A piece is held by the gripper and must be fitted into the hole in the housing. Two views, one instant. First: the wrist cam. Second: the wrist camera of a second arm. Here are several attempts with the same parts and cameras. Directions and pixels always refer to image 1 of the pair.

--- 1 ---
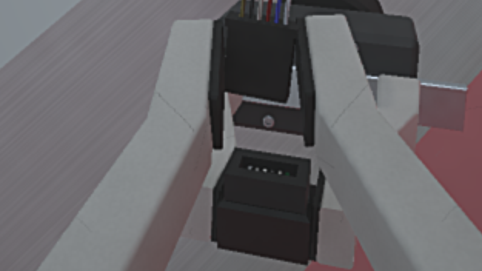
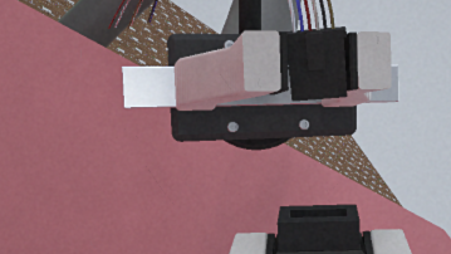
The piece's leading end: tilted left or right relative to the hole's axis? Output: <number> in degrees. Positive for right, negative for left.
-4

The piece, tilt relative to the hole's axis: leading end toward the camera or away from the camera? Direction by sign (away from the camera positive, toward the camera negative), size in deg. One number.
-5

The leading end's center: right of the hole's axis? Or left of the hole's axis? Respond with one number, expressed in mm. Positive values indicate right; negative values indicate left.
-3.4

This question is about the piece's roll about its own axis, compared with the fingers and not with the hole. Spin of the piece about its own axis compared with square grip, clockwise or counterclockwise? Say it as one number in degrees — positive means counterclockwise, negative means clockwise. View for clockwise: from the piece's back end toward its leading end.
-13

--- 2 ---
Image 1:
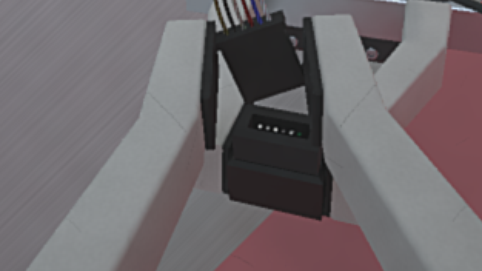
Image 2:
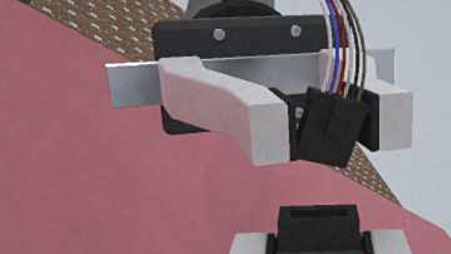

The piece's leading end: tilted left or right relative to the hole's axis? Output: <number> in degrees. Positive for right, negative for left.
19

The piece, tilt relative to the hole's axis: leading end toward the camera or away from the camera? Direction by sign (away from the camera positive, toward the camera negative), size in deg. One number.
-7

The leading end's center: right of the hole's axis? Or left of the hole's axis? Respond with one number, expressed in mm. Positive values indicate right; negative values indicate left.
-0.7

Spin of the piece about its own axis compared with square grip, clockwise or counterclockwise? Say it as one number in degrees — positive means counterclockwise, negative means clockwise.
1

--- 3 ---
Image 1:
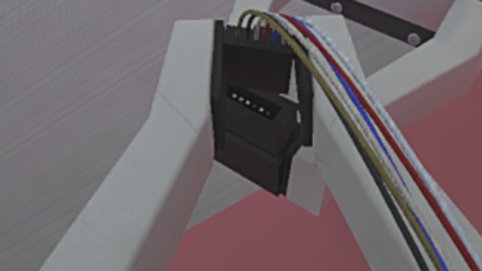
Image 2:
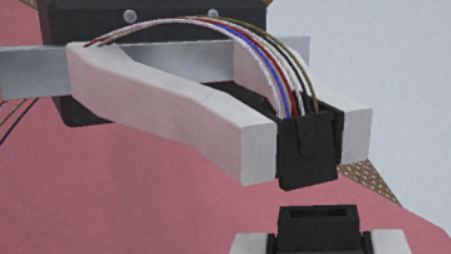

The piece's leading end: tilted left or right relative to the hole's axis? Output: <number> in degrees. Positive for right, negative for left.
-2

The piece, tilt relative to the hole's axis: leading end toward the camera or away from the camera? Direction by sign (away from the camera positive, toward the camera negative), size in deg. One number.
9

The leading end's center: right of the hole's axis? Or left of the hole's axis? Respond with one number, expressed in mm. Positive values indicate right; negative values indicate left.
1.9

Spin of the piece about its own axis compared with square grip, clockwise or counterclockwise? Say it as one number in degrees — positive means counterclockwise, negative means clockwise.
-11

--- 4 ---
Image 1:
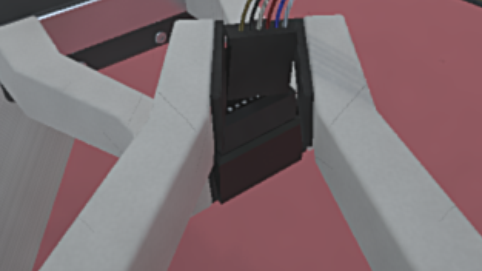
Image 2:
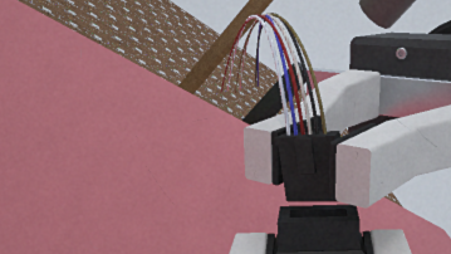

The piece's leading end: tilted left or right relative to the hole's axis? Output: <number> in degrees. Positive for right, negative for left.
-5

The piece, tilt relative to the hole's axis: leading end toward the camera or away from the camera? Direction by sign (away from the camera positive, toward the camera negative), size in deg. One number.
-2

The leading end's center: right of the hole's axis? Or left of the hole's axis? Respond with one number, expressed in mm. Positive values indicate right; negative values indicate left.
1.9

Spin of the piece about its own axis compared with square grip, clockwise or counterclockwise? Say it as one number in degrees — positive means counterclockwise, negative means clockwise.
14
